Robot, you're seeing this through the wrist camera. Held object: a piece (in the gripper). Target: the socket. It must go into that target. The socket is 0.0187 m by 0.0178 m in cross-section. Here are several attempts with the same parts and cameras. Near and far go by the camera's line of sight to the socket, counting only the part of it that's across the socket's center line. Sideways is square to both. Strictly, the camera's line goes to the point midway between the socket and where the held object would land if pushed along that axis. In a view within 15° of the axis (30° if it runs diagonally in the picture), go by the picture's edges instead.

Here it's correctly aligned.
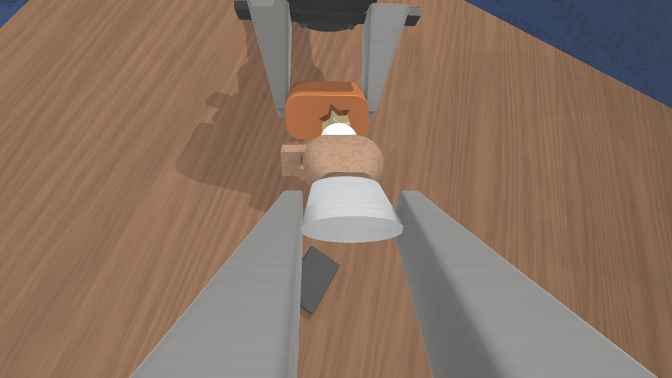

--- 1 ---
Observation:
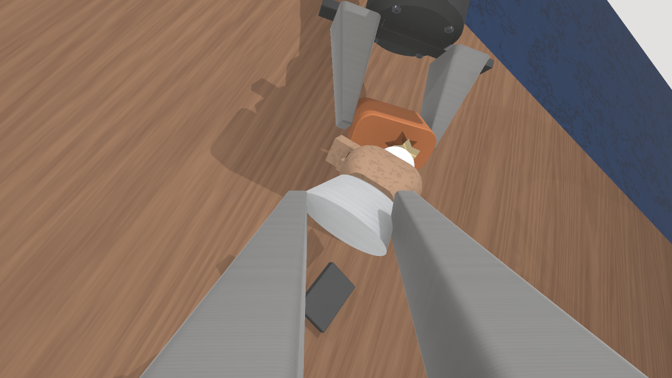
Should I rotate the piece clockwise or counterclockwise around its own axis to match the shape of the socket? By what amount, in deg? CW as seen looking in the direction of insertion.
5° counterclockwise

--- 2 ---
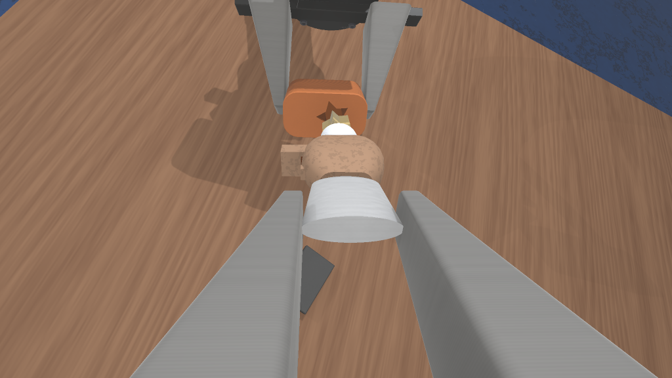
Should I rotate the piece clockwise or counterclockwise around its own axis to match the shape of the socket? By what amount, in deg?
1° clockwise

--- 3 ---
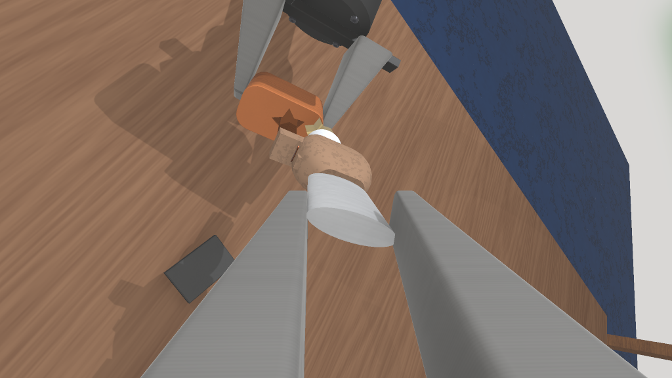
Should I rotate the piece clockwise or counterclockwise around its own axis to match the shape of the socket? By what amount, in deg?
1° counterclockwise

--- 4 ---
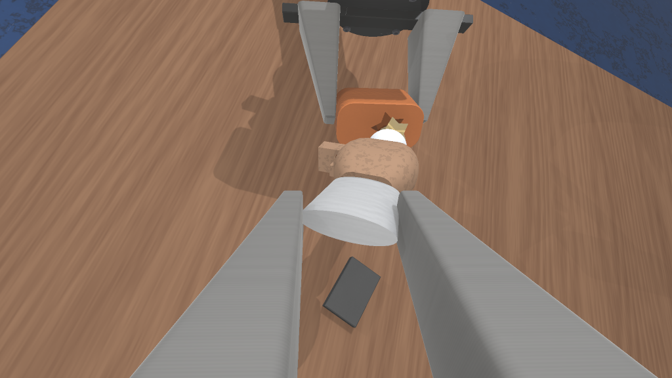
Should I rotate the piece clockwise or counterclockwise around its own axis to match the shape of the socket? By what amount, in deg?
3° clockwise

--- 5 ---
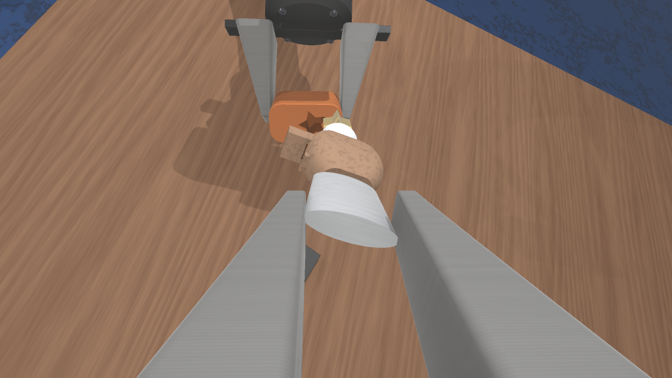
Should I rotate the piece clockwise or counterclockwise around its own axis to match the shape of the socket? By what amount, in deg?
21° counterclockwise
